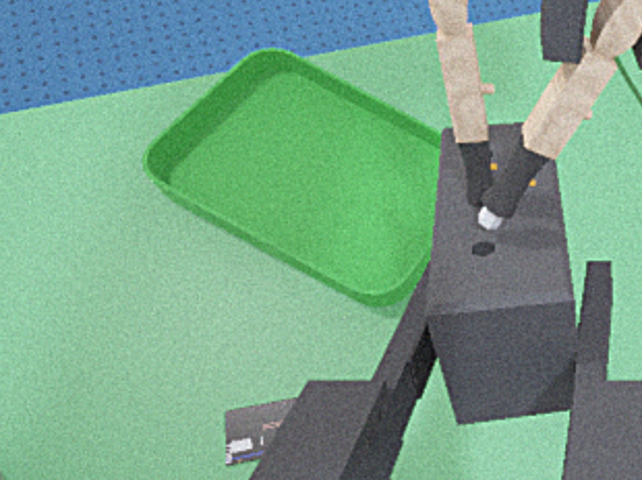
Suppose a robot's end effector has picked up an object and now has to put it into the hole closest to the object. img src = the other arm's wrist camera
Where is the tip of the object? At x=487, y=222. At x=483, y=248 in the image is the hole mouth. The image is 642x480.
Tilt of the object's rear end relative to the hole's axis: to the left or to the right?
Right
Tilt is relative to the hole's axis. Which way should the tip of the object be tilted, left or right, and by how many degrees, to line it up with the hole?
Right, 33 degrees
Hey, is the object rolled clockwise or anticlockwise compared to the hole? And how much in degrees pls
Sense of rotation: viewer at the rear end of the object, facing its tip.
Unclear from this view: probably between 3 deg clockwise and 31 deg anticlockwise. A closer look or another angle would help.
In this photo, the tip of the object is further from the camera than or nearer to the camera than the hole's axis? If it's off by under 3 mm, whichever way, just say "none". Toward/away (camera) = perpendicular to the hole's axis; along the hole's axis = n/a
Further
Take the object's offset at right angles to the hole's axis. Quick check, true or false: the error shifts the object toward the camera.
False
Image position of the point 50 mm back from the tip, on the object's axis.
x=607, y=37
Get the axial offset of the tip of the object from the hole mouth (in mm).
3.9 mm
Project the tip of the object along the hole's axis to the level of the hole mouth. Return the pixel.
x=489, y=235
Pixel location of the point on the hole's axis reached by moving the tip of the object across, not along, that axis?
x=480, y=235
